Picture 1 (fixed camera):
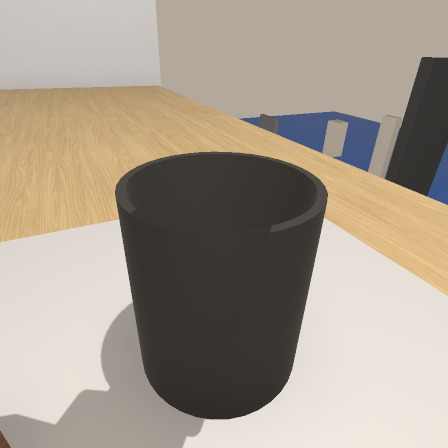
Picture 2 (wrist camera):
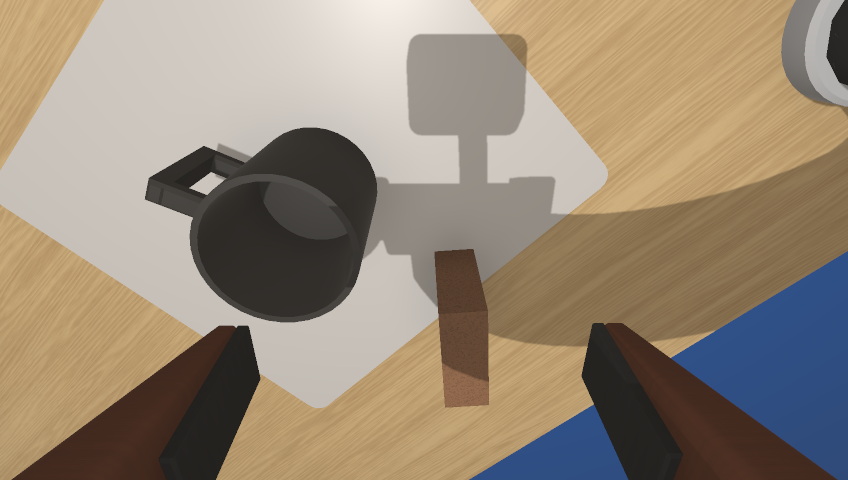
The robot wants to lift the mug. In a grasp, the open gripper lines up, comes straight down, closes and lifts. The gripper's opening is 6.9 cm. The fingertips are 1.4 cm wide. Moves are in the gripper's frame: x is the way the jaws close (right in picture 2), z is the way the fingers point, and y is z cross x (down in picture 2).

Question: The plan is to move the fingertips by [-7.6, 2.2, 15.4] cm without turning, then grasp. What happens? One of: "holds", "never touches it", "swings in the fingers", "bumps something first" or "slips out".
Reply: bumps something first

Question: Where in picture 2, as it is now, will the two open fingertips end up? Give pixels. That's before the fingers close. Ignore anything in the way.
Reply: [218, 192] and [345, 192]
